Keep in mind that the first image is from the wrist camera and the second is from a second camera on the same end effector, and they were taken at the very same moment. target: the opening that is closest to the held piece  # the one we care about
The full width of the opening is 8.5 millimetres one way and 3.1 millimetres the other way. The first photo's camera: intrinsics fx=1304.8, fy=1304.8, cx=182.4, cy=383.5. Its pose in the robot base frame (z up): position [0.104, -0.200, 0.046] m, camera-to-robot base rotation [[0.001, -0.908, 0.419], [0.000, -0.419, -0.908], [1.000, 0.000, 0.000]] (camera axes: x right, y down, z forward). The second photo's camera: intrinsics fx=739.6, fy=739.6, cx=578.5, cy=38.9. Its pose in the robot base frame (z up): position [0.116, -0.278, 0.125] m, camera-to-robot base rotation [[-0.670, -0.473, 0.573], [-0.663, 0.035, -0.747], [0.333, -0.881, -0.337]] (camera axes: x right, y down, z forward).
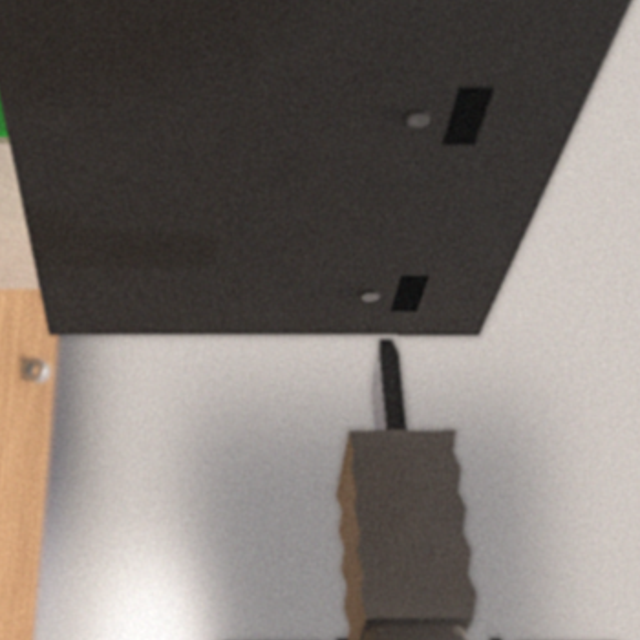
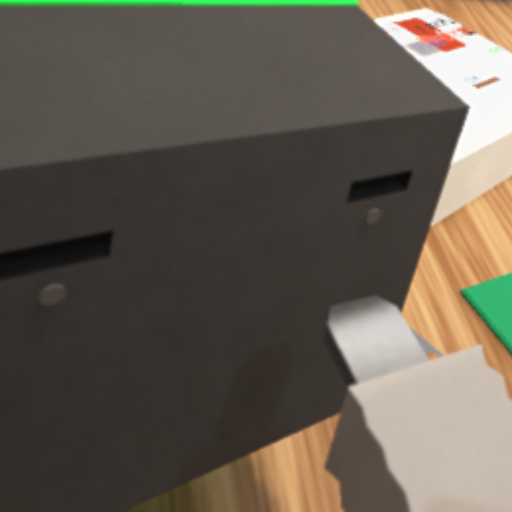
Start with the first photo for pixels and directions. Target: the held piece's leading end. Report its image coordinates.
[382, 351]
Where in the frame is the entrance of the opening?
[409, 294]
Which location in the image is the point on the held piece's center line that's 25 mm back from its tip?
[404, 581]
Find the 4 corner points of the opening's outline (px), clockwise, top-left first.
[401, 275], [429, 275], [416, 312], [389, 312]
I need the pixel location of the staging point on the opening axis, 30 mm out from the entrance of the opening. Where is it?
[430, 552]
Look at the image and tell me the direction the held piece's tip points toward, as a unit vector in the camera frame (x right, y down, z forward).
[0.00, -0.86, 0.52]
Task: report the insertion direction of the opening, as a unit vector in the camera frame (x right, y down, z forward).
[0.00, -0.91, 0.42]
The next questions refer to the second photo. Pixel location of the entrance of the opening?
[380, 186]
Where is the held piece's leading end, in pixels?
[351, 305]
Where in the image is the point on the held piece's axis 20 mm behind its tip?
[442, 468]
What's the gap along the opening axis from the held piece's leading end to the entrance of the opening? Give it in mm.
12 mm
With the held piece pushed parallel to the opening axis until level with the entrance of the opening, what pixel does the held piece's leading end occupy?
[301, 236]
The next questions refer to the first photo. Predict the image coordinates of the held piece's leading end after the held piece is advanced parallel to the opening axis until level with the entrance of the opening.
[375, 253]
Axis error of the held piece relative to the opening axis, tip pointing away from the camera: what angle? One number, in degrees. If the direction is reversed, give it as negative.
6
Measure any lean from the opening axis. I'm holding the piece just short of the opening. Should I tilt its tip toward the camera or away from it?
Toward the camera.
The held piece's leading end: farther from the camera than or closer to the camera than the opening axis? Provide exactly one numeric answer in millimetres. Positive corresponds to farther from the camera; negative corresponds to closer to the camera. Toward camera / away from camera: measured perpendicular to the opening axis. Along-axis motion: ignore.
-10
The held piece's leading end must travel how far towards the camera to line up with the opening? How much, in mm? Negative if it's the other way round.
-10
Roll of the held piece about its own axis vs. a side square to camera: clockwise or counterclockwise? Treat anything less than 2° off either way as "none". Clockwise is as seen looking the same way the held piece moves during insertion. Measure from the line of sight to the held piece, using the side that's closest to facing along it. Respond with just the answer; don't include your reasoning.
clockwise
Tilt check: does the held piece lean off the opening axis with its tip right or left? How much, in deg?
left, 1°
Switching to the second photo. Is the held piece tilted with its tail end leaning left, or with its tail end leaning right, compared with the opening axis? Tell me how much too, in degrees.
left, 5°
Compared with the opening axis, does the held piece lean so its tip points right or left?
right
